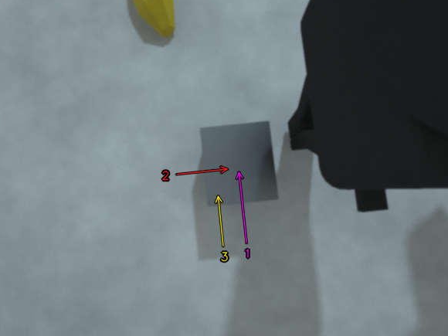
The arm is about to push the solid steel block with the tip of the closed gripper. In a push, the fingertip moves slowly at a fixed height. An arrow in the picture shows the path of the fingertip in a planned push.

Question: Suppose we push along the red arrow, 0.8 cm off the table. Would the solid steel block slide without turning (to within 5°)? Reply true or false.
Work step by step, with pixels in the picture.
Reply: The push goes from [176, 174] to [227, 169].
In the picture, it goes mostly right.
The center of mass is at [237, 166].
The push's line passes through the center of mass.
Pushing right, through the center of mass, slides it with almost no turn.
Answer: true
